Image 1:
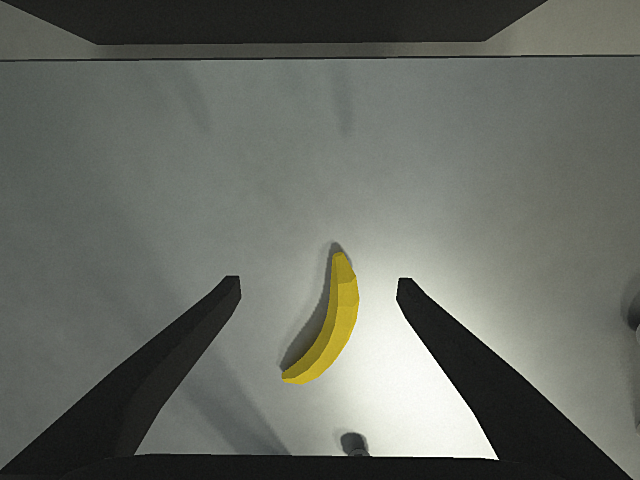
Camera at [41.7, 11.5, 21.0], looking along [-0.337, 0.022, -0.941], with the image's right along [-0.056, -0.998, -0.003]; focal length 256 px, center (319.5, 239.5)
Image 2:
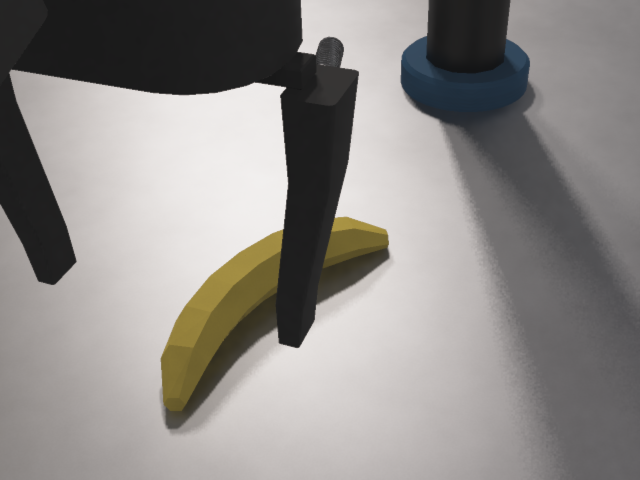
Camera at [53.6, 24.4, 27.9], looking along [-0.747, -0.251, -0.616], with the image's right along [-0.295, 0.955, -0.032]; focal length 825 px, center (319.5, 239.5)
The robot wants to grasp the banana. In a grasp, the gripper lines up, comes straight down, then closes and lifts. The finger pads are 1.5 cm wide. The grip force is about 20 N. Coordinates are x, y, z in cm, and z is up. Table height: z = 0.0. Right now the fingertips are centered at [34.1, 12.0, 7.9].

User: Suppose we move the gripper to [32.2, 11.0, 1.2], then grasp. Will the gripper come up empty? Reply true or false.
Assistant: true

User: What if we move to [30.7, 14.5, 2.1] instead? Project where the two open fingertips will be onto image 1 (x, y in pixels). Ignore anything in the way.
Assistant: [238, 288] and [346, 289]

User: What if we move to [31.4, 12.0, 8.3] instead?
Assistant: [245, 329] and [396, 331]

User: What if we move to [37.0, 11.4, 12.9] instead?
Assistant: [204, 285] and [459, 288]

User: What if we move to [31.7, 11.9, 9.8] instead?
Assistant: [239, 342] and [407, 345]
